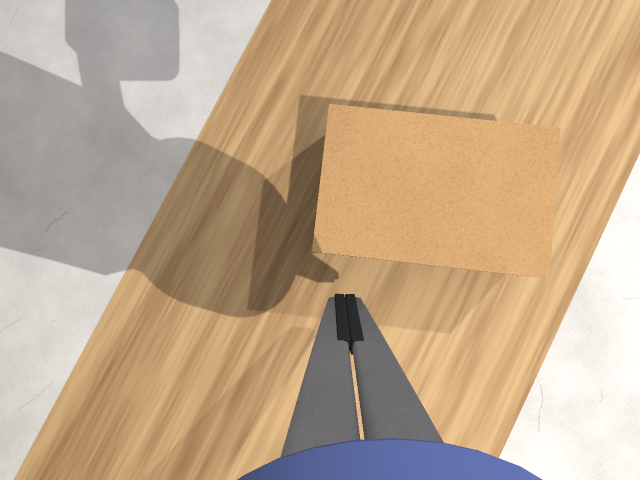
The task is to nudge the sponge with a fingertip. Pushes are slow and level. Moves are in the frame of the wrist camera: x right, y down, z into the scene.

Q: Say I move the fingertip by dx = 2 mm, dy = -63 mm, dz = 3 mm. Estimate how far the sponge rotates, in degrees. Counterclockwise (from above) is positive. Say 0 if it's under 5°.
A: -31

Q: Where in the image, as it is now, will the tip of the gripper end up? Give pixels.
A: (348, 172)

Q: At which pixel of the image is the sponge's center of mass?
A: (424, 196)

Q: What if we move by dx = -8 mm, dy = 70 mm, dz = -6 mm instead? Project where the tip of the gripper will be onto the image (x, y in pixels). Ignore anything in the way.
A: (328, 452)

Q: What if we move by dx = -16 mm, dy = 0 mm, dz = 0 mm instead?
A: (311, 300)

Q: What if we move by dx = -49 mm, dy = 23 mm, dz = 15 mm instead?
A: (251, 335)

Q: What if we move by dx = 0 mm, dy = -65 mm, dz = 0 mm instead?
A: (344, 167)

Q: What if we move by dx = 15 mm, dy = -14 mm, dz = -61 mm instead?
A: (420, 297)
